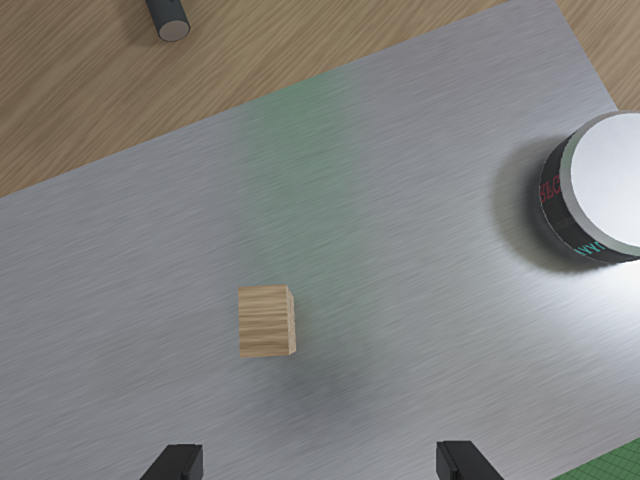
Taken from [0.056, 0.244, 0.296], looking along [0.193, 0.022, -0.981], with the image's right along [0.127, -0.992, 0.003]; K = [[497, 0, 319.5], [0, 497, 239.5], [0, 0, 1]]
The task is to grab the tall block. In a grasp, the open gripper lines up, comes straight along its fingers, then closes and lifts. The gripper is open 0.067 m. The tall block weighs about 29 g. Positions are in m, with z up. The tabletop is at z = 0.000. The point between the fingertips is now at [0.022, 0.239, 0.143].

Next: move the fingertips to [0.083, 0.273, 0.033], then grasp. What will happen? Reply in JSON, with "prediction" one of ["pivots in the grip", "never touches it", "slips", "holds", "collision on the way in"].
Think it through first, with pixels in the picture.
Open fingertips: [207, 280] and [333, 278]
Their height above the table: 0.033 m
Way in: clear.
The fingers overlap it by 0.040 m from their tips.
Width at the pads: 0.021 m
Once gripped, the pads press on it head-on.
Weight: about 29 g
Center of mass: [270, 322]
The pads can hold that.
Answer: {"prediction": "holds"}
